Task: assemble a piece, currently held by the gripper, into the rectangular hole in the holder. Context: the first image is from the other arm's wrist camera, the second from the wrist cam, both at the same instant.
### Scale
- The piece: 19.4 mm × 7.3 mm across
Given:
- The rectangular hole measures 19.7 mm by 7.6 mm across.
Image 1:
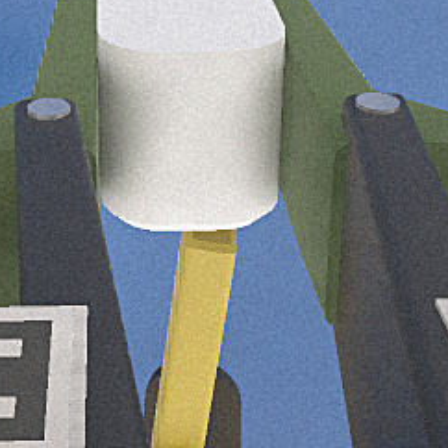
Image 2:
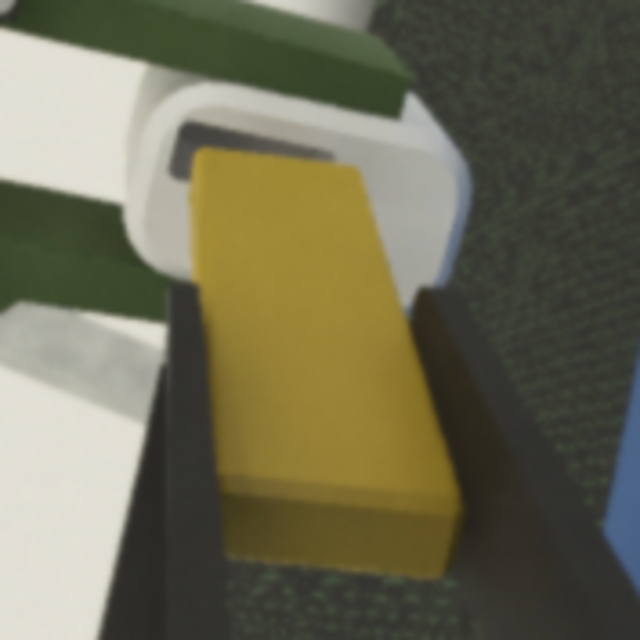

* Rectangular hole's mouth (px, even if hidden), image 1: (213, 188)
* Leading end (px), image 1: (212, 211)
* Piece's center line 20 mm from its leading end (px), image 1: (194, 325)
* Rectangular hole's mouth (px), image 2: (253, 165)
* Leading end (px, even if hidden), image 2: (274, 181)
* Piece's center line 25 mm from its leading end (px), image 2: (292, 290)
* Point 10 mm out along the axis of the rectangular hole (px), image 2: (262, 193)
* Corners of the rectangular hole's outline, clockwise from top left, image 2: (180, 117), (341, 153), (325, 212), (165, 178)
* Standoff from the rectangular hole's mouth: 5 mm
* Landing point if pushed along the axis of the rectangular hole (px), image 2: (270, 168)
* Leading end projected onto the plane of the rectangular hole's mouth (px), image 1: (212, 181)
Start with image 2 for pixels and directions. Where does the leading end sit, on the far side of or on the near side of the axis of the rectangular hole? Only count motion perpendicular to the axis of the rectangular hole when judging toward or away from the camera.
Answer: Far side
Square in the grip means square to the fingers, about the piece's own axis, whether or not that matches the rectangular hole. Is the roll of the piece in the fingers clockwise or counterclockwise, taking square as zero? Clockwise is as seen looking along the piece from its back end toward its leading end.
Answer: Clockwise
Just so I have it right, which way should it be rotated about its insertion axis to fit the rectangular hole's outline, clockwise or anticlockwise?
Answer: Clockwise
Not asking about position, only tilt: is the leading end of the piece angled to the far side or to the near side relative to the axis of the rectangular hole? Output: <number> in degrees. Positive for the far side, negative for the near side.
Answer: -6
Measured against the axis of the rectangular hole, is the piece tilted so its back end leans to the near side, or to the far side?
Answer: Far side
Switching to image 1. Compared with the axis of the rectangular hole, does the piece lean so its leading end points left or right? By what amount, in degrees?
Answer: 7 degrees right
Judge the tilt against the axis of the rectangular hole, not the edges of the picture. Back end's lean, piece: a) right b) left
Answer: b
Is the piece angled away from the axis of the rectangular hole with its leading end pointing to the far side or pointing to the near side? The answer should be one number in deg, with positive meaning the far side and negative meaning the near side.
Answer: +1
